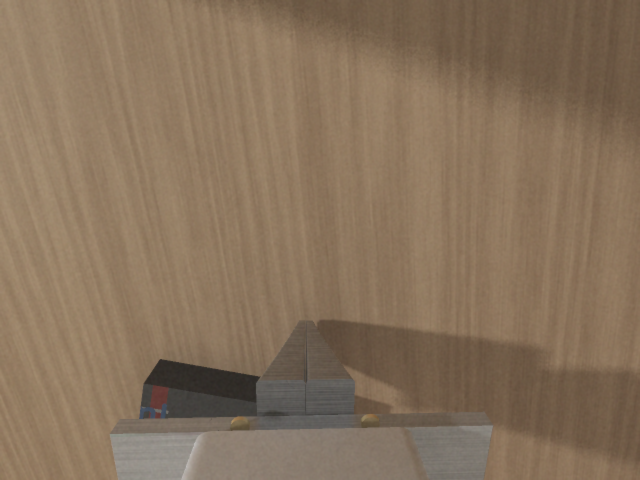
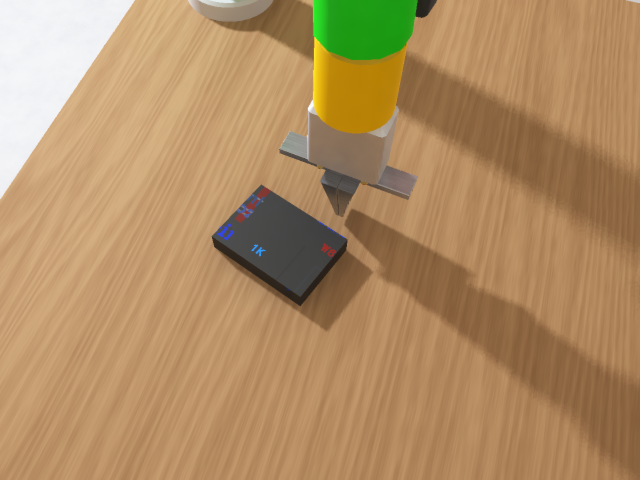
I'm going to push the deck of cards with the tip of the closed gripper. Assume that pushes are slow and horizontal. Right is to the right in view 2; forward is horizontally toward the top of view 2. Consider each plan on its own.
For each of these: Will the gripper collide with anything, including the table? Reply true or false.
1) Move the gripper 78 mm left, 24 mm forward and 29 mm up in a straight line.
false
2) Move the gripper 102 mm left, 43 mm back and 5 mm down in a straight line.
true
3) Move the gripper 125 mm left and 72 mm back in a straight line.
true
